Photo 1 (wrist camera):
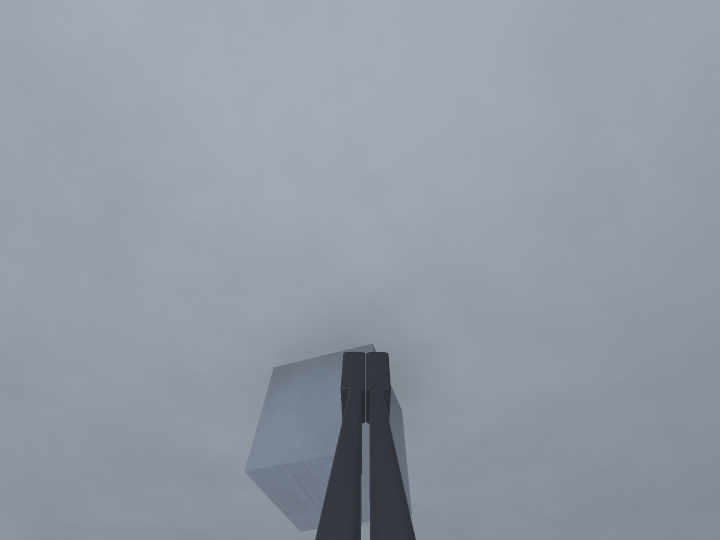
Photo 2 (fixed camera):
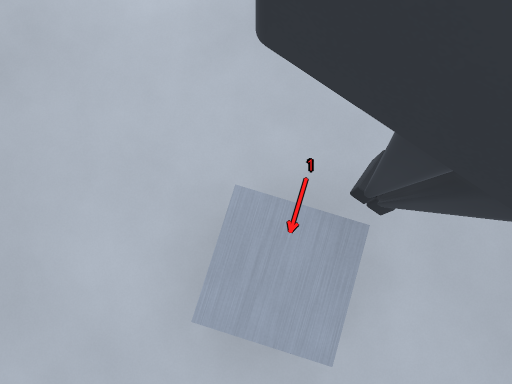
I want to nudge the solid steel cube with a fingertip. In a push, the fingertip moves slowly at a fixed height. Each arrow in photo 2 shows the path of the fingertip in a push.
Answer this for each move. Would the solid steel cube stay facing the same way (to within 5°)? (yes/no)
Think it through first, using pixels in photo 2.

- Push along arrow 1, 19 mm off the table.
Center of mass: (278, 271)
Path: (306, 179) to (290, 231)
The line of the push goes through the center of mass.
That leaves almost no lever to turn it.
Answer: yes
